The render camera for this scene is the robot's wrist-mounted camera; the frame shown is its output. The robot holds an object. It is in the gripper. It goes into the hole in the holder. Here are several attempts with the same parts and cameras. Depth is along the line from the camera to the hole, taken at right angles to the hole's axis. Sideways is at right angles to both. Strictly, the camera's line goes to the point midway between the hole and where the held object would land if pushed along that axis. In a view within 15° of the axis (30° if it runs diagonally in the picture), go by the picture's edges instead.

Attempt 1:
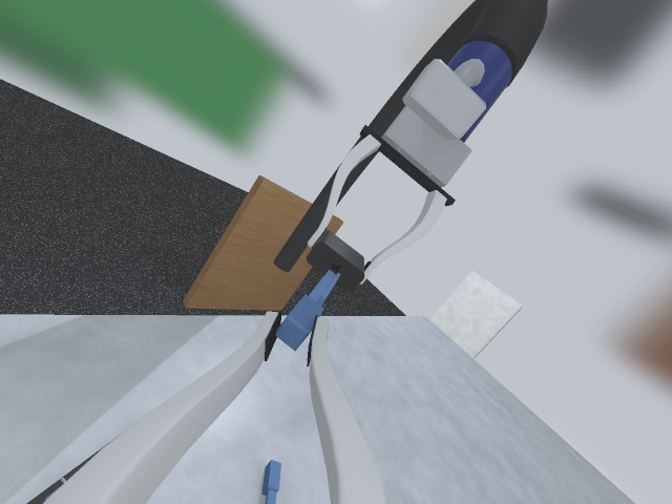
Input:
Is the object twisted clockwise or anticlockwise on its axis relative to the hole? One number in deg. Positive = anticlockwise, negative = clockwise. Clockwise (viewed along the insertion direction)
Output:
2
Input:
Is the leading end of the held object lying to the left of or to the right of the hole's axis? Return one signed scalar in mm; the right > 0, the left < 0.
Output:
-1.4
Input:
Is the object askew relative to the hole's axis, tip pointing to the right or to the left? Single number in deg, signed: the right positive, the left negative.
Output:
7
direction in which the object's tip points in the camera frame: [0.20, -0.22, 0.96]

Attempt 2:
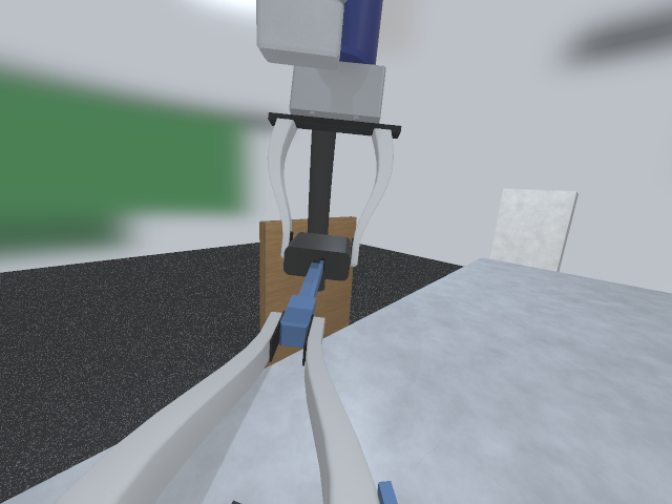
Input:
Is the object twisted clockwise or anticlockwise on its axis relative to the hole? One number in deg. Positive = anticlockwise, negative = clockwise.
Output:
0
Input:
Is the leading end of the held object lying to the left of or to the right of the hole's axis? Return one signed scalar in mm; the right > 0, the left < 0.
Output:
0.0
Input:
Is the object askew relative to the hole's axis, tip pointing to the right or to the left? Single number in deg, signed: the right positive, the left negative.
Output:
0
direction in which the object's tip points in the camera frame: [0.06, -0.31, 0.95]

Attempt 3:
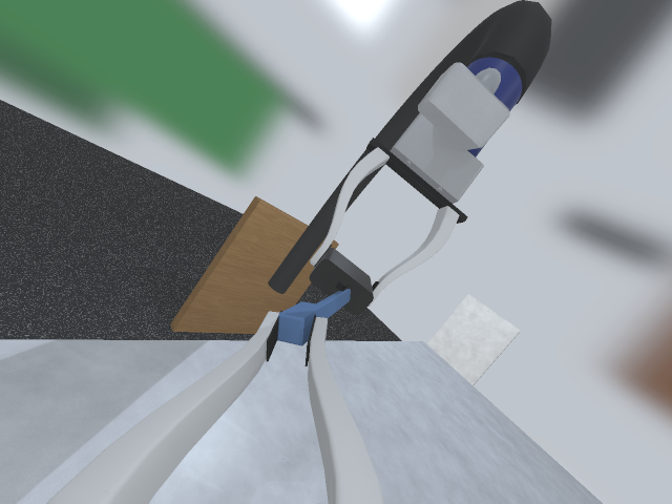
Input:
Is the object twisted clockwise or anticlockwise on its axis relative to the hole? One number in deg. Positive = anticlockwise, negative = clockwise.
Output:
35
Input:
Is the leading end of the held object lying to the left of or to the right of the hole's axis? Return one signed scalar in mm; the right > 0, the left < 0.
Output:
2.0
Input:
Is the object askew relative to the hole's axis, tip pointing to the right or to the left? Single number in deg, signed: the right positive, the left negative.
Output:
15
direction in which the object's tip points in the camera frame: [0.31, -0.03, 0.95]

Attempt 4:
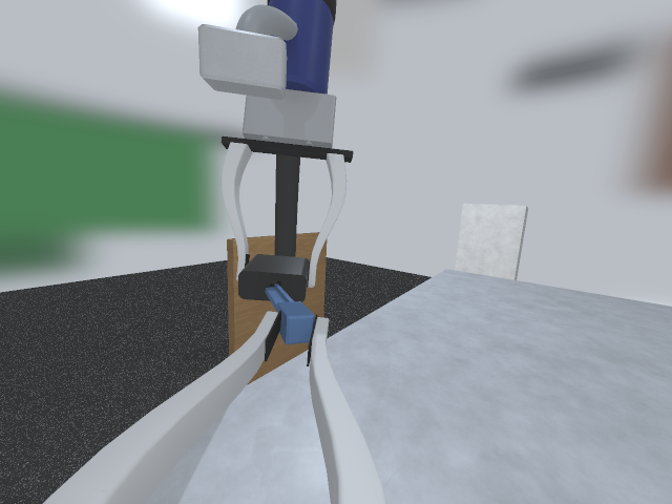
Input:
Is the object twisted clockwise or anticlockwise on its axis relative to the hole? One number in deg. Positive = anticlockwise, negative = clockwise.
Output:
0
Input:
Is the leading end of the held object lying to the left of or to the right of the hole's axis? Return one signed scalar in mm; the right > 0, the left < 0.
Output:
-0.6
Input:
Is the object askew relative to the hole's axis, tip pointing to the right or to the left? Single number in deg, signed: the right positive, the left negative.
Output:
-13
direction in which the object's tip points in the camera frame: [-0.37, -0.07, 0.93]
